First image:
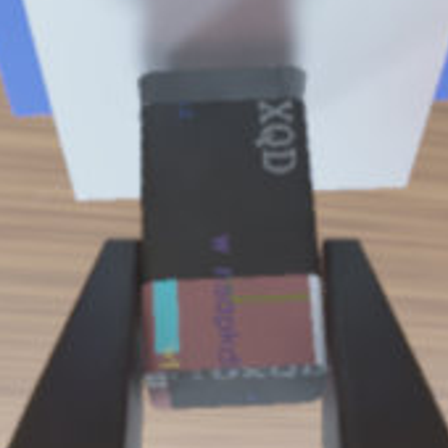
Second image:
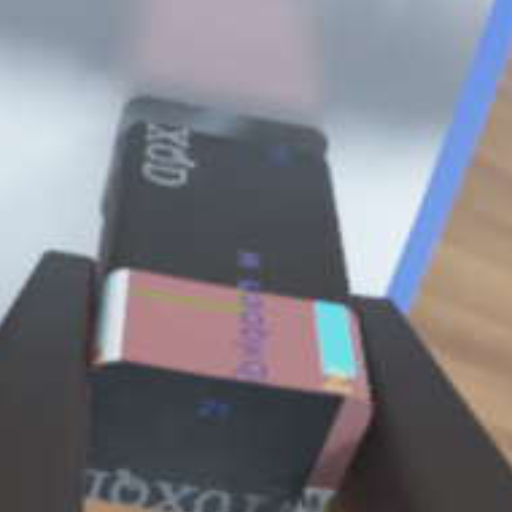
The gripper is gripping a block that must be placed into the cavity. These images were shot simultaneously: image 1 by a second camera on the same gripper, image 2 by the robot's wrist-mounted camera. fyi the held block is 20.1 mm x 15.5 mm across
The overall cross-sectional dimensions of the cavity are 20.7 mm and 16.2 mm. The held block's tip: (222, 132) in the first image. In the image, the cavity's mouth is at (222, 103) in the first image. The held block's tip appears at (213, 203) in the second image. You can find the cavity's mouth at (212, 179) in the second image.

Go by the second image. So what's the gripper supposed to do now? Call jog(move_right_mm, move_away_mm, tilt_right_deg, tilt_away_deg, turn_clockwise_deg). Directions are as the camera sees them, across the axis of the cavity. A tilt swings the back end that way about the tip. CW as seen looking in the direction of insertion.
jog(-0.1, 0.0, 0, 0, 0)
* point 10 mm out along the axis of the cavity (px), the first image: (225, 173)
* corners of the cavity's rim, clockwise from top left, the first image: (135, 72), (308, 65), (300, 131), (144, 137)
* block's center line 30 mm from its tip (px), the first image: (234, 363)
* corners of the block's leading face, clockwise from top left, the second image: (127, 116), (335, 157), (292, 281), (96, 245)
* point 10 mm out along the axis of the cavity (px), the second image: (212, 238)
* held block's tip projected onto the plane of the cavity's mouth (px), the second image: (213, 179)
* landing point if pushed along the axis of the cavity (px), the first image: (221, 103)

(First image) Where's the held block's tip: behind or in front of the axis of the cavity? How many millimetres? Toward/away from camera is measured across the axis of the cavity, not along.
0.0 mm
